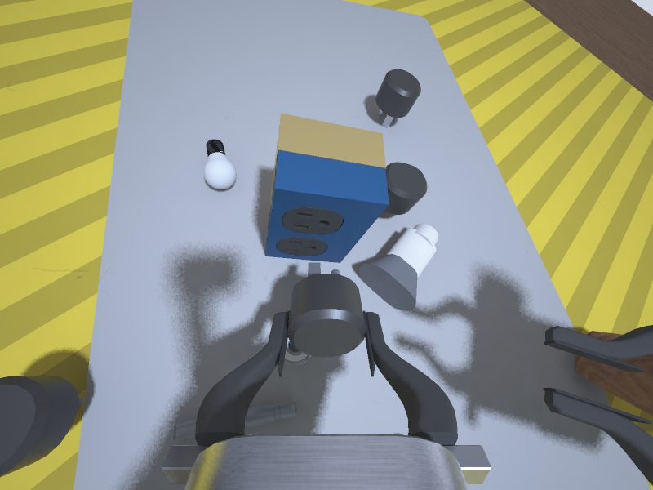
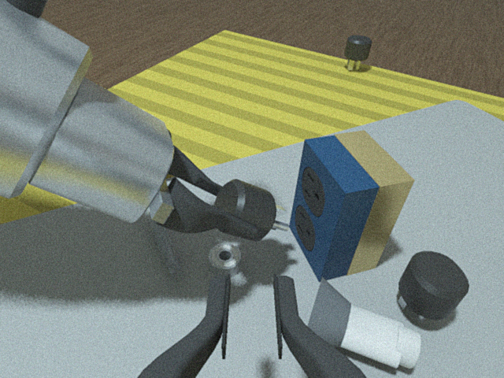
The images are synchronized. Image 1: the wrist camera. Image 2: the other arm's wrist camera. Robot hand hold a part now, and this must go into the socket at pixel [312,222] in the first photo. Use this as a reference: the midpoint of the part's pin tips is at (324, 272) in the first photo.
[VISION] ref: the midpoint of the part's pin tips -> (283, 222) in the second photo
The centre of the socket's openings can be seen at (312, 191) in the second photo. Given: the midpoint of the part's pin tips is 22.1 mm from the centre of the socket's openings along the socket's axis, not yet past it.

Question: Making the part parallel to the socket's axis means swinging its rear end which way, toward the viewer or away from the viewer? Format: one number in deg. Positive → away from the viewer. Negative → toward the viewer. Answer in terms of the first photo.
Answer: 31
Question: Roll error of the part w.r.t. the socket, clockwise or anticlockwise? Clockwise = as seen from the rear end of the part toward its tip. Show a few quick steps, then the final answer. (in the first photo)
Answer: Across its tip, its midline runs from (308, 272) to (339, 271)
Matched to the socket, that would run from (309, 269) to (339, 274)
So it's rolled about 14° anticlockwise
Answer: anticlockwise
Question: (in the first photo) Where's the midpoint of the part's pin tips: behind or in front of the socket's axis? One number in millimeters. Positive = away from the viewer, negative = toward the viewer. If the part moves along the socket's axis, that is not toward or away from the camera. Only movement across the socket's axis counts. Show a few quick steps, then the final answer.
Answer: The first photo: tip at (324, 272), socket at (312, 222)
The second photo: tip at (283, 222), socket at (312, 191)
Let g be the gap along the axis, d the offset away from the first photo's camera, and s the offset to the right in the first photo
s ≈ 6.5 mm
In the first photo it looks 26.1 mm out along the axis: 0.88 g + 0.48 d - 0.01 s = 26.1
In the second photo it looks 15.5 mm across the axis (down is positive): 0.84 d + 0.54 s = 15.5
Solving: g = 21.9 mm, d = 14.3 mm
Answer: 14.3
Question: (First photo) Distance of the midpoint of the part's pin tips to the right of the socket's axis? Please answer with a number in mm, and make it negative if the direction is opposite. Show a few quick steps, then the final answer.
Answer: Tip at (324, 272), socket at (312, 222)
Gap along the axis ≈ 22.1 mm
Pushed straight in, it lands at (324, 234)
Its miss has a component of 12.2 px to the right
Scale that way ≈ 1.86 px/mm
Offset = 12.2 / 1.86 = 6.6 mm
Answer: 6.6
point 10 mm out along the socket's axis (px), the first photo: (312, 240)
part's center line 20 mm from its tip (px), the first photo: (325, 299)
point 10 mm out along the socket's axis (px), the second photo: (297, 194)
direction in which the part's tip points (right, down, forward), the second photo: [0.81, 0.30, 0.50]
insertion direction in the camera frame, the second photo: [0.95, -0.17, 0.27]
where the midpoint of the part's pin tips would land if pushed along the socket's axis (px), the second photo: (315, 216)
